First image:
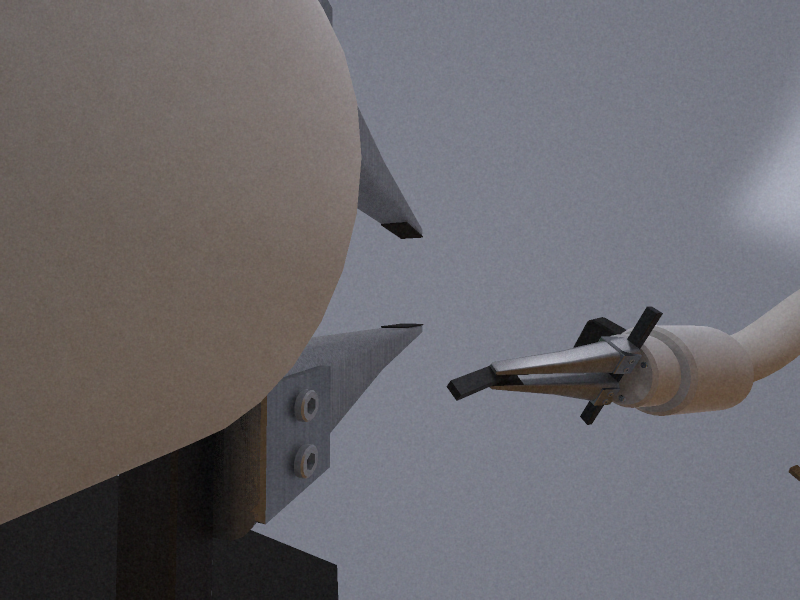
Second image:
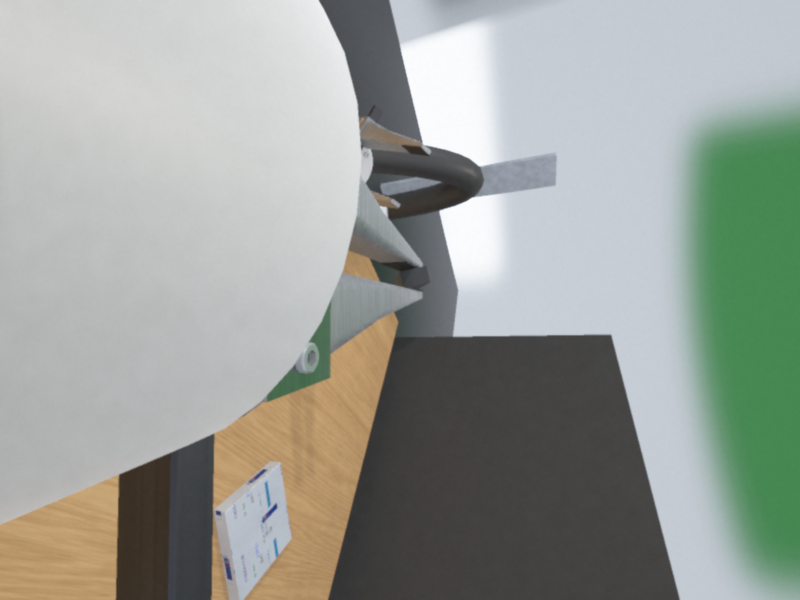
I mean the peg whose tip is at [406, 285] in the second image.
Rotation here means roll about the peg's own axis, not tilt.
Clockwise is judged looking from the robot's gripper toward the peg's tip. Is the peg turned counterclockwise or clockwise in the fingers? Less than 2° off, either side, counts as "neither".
counterclockwise
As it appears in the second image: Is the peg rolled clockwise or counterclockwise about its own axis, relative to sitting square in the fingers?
counterclockwise
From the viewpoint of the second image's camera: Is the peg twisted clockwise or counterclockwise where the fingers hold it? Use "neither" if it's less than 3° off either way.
counterclockwise
